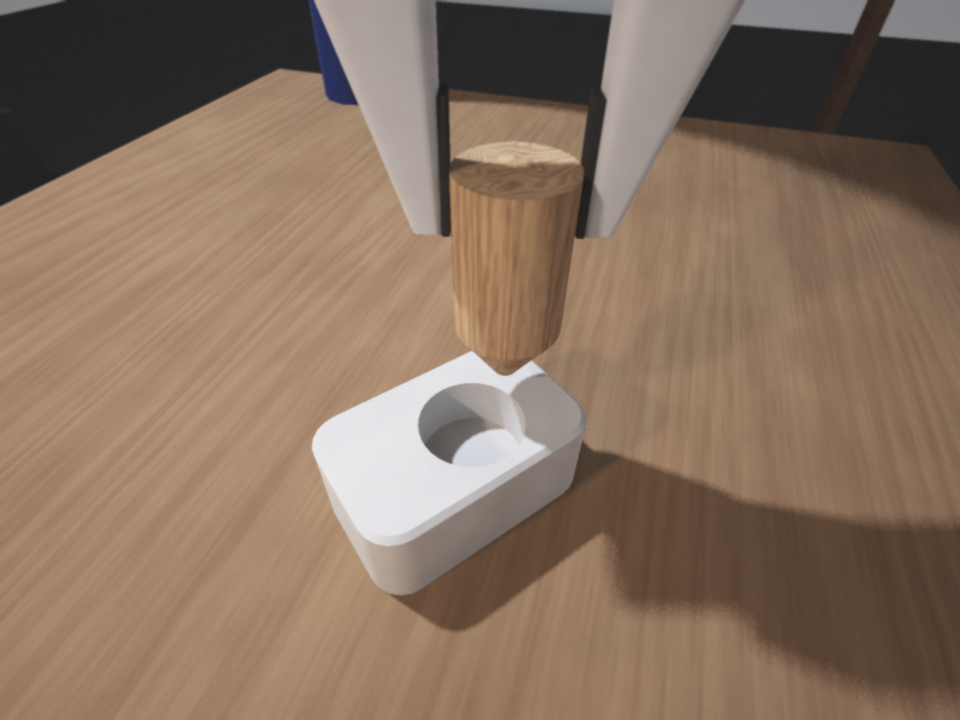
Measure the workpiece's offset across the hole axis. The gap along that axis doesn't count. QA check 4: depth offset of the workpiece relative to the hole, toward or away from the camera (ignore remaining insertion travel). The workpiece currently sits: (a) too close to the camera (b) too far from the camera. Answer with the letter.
b

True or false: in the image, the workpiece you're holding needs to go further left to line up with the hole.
True

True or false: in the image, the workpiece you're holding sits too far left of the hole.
False

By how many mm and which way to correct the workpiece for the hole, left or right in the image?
9 mm left
